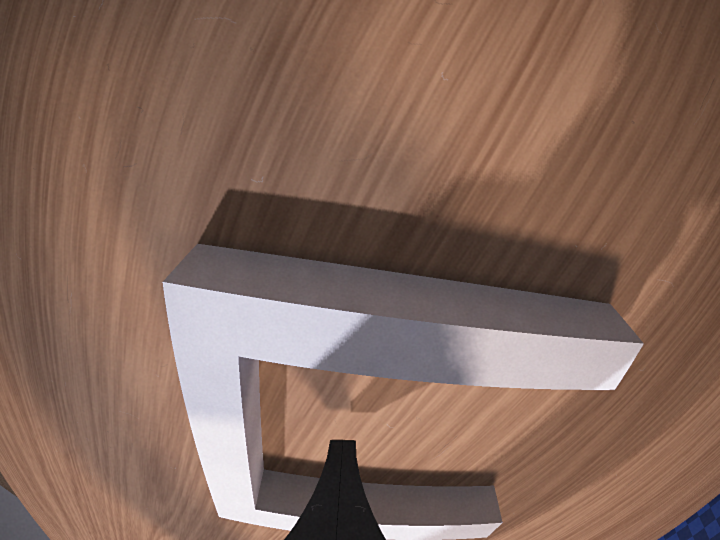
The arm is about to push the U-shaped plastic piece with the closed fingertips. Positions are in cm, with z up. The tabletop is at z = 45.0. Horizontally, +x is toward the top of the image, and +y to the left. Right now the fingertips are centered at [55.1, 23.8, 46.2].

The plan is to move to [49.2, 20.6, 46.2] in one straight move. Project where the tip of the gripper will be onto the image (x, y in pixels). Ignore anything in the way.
[411, 508]

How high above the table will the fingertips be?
1.2 cm

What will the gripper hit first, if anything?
The U-shaped plastic piece

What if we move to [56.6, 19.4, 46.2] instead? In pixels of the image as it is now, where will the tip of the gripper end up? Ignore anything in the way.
[465, 418]
